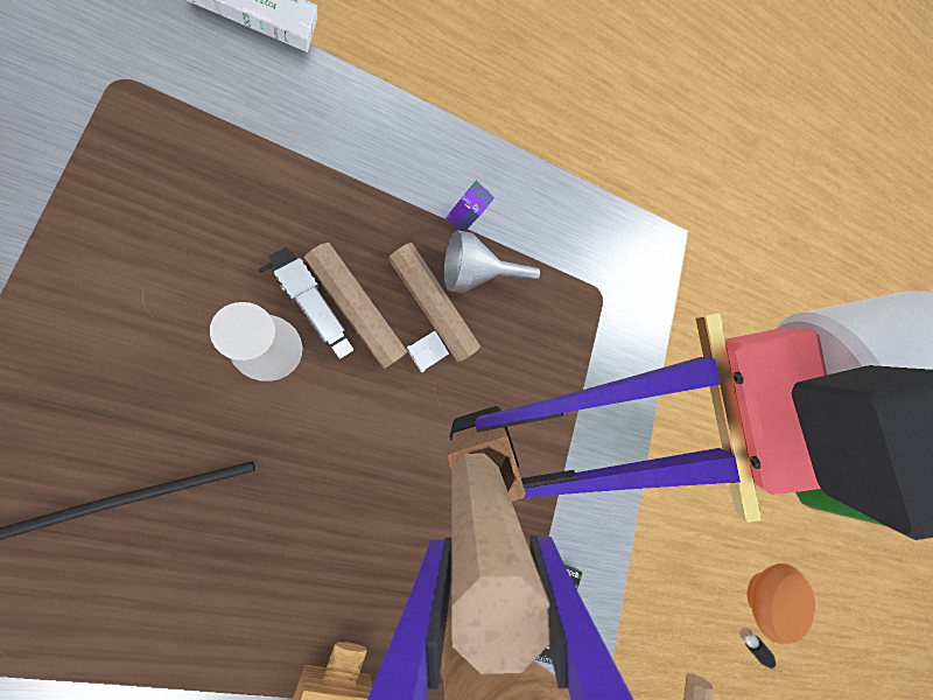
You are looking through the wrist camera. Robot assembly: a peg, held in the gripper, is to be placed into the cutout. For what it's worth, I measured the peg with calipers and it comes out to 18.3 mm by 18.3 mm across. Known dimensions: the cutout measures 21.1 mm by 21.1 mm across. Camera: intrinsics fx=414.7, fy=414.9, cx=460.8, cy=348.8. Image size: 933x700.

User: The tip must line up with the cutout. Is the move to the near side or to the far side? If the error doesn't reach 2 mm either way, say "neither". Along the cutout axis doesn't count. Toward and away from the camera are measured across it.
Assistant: neither
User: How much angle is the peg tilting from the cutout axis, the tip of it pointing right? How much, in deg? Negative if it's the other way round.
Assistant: -3
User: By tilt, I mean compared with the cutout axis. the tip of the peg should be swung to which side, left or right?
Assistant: right
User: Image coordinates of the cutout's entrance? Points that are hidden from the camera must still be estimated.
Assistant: (486, 476)
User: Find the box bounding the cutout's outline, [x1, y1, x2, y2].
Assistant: [459, 448, 514, 503]
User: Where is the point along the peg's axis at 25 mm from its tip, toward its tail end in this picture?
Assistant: (479, 501)
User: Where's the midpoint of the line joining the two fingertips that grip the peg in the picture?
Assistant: (491, 551)
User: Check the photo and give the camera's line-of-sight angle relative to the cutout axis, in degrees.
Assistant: 18
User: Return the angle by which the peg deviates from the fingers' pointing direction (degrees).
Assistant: 4
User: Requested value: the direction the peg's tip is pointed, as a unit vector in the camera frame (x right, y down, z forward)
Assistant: [-0.02, -0.02, 1.00]
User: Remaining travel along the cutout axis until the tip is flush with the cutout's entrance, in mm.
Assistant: 1.1 mm
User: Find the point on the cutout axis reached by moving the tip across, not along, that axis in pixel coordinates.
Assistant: (486, 477)
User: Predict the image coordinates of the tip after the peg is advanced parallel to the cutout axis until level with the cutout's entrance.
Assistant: (475, 475)
